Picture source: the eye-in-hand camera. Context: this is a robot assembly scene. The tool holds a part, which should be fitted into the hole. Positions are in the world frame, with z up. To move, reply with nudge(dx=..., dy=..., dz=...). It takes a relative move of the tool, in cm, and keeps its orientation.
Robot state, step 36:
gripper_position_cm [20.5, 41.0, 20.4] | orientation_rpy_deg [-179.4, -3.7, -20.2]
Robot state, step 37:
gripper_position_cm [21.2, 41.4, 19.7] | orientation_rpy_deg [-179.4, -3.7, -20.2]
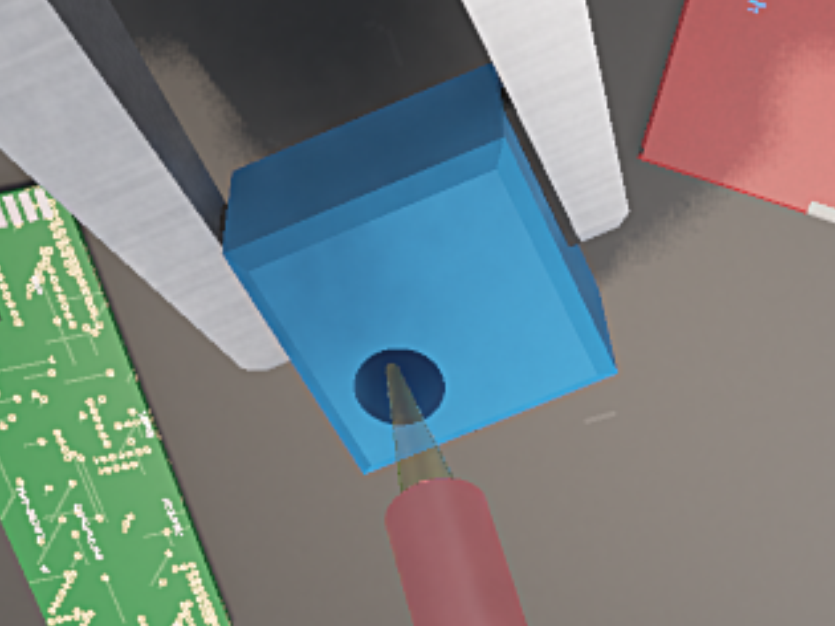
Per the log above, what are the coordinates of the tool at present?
[21.2, 41.4, 19.7]
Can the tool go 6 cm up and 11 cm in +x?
nudge(dx=11.0, dy=0.0, dz=6.0)
